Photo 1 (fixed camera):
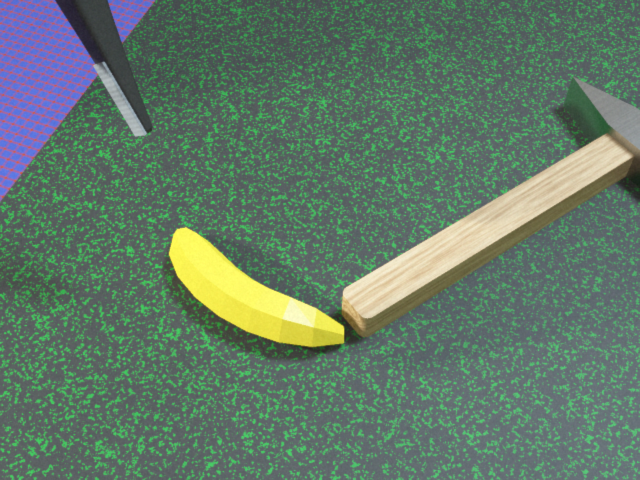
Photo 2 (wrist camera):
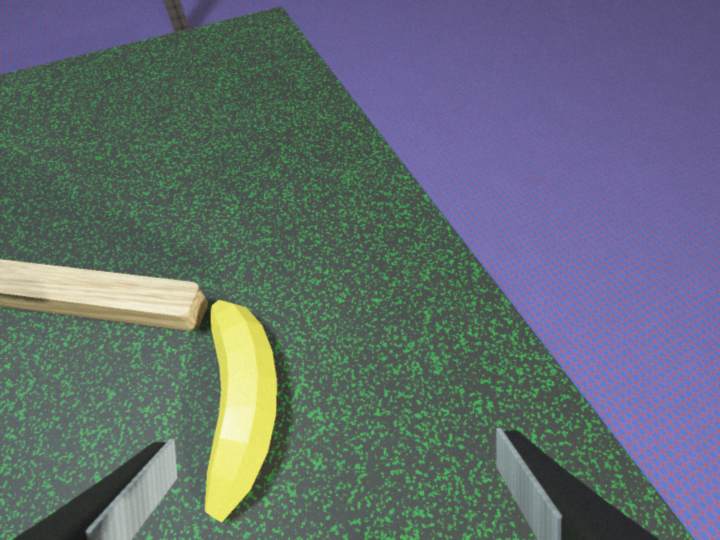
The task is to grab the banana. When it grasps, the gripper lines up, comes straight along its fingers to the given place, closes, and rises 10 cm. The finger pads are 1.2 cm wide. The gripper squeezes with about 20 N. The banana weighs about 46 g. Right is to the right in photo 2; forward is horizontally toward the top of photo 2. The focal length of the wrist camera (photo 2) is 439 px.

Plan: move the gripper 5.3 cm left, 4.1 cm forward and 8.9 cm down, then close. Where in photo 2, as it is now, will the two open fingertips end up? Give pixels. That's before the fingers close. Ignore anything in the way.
[157, 410] and [337, 404]

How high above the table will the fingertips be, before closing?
1.3 cm

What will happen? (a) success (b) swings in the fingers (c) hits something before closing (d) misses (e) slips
a

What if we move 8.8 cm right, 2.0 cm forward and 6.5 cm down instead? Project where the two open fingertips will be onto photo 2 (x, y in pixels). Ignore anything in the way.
[444, 440] and [659, 433]

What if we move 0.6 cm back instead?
[171, 481] and [500, 470]

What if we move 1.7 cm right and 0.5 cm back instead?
[230, 476] and [559, 466]

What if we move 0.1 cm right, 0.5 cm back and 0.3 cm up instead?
[170, 476] and [505, 465]
